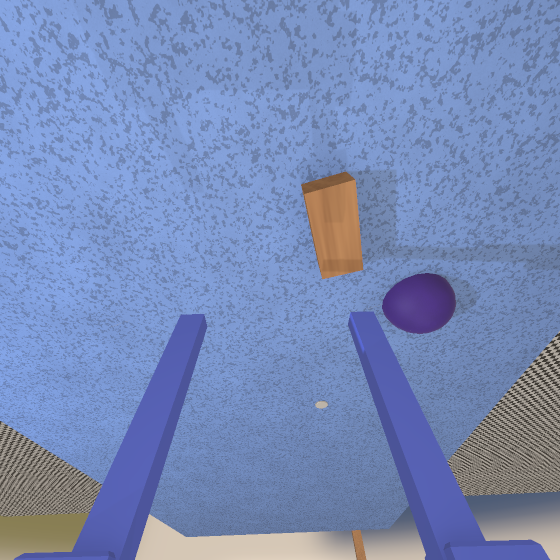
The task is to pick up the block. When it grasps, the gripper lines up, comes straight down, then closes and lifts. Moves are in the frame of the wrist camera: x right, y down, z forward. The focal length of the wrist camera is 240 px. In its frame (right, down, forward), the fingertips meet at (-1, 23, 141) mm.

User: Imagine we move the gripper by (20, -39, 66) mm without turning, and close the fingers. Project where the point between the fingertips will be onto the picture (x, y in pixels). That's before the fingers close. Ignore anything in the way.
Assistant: (301, 260)

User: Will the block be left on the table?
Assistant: Yes
